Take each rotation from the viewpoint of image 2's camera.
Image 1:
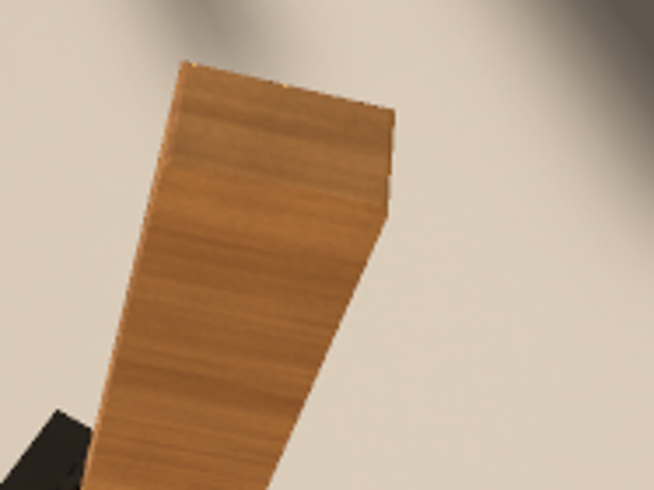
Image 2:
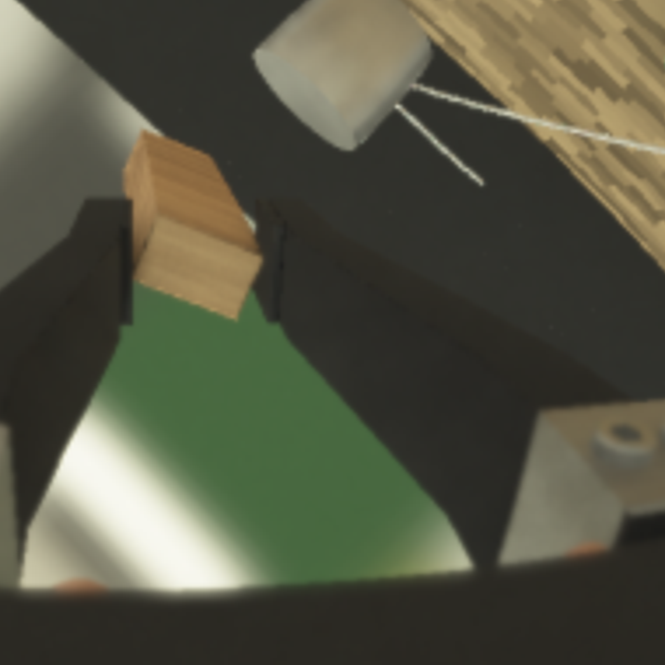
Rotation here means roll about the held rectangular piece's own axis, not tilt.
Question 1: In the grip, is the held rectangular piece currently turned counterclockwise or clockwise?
clockwise
